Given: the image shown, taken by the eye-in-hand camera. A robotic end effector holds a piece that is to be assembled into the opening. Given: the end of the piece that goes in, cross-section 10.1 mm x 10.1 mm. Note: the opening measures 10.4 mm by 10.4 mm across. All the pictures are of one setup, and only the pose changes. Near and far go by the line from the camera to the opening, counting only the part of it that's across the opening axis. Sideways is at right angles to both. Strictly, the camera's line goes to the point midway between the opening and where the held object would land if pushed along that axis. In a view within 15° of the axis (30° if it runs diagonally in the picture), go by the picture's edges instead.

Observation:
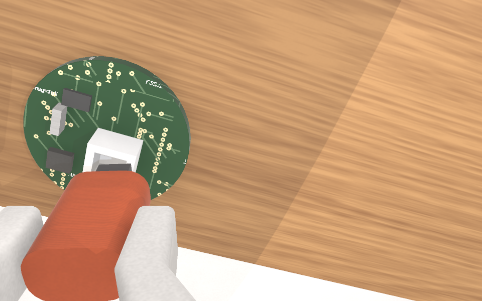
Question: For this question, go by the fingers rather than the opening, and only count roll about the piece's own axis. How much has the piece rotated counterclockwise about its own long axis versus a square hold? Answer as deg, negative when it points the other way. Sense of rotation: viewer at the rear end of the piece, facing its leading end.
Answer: 0
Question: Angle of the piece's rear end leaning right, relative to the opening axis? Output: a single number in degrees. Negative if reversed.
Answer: +2
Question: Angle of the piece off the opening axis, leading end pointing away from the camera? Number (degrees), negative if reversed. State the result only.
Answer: +2

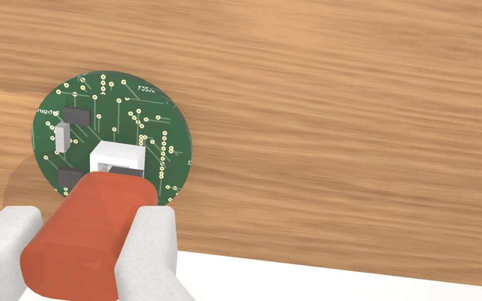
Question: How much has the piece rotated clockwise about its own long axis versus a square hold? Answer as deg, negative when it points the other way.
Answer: +8
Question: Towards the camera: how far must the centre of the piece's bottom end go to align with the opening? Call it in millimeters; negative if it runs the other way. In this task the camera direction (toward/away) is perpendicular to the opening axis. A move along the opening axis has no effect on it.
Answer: -3.9
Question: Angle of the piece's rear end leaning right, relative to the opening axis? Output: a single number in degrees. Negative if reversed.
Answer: -1

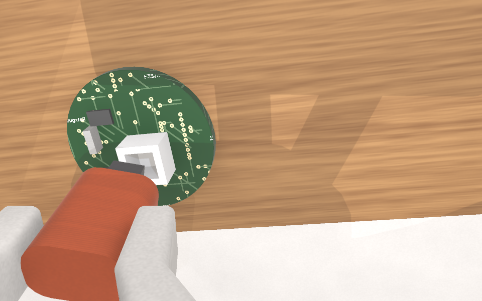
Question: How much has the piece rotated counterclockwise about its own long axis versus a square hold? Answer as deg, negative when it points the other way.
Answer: -10
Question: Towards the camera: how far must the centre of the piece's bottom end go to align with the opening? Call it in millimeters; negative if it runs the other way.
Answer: -2.0
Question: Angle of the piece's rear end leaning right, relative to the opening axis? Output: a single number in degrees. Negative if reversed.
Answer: +5

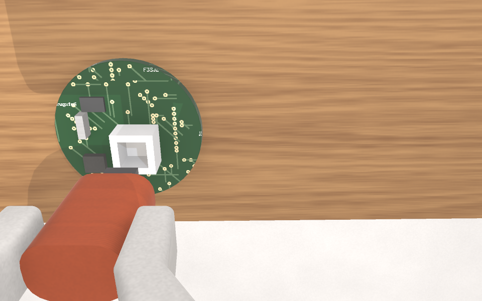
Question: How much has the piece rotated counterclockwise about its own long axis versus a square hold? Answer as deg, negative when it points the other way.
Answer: 0
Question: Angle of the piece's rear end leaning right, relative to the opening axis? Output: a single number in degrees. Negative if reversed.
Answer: 0
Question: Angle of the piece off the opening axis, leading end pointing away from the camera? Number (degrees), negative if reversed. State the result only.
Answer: 0

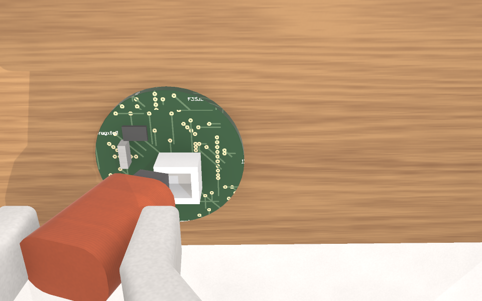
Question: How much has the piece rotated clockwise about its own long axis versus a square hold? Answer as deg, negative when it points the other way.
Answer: 0
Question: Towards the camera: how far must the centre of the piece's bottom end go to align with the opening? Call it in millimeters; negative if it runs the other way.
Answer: -6.1
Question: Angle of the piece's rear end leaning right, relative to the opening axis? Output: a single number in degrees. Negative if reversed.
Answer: -17

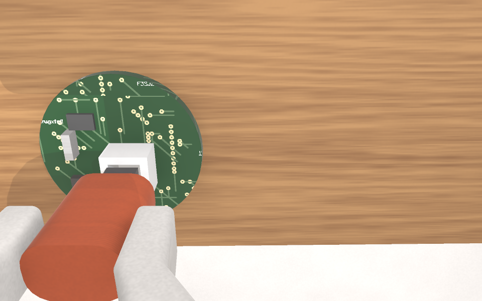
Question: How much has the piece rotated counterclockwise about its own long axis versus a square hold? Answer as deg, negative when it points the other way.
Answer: 0
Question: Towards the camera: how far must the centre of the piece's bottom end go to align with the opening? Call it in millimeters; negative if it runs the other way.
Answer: 0.0
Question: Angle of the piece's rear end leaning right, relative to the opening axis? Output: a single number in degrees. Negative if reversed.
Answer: 0
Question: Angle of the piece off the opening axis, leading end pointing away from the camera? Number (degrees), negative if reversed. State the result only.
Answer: 0

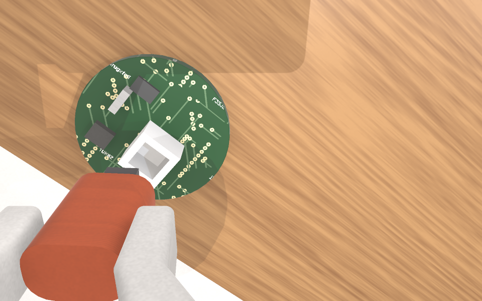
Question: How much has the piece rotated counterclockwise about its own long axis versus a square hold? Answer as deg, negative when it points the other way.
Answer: -3
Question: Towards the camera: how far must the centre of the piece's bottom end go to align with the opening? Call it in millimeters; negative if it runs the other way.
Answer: +4.8
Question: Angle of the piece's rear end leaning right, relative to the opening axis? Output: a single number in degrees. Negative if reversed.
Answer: 0
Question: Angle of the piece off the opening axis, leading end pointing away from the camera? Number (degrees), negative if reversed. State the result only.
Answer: 0

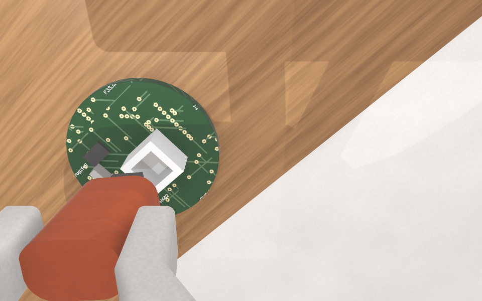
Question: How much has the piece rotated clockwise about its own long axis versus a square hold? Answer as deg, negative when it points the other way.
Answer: -6
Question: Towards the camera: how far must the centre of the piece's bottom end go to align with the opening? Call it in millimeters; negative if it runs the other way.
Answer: +3.6
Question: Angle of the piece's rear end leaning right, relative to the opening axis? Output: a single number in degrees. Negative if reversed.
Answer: -4
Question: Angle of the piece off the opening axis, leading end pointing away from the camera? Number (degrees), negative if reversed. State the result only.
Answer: +2
